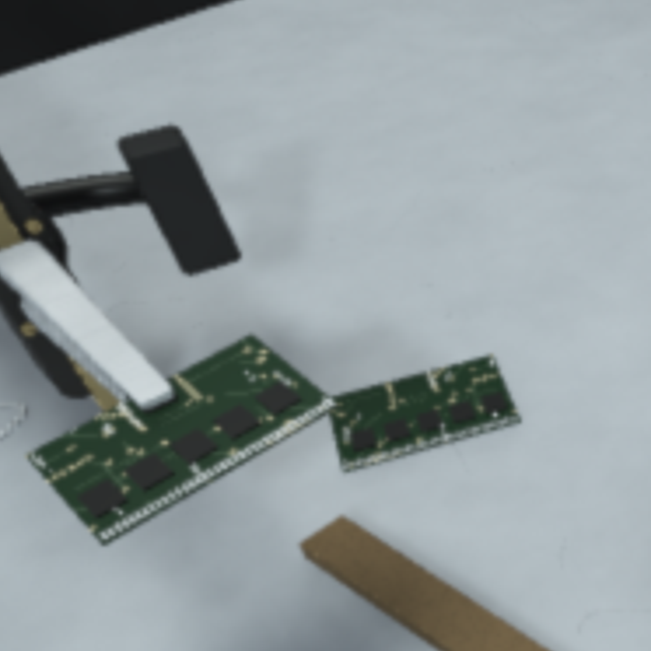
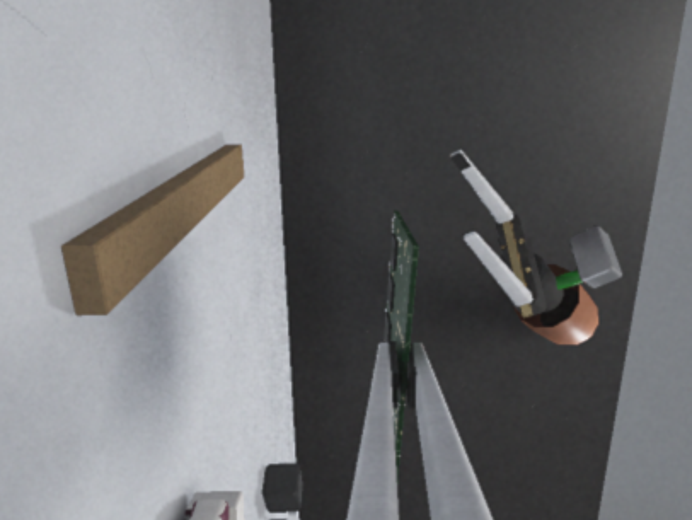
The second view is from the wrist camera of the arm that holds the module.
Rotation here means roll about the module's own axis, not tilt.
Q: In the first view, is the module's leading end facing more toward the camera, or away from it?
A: toward
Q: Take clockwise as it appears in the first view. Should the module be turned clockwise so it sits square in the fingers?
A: yes
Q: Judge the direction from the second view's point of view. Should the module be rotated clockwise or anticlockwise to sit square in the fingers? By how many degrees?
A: 4° anticlockwise
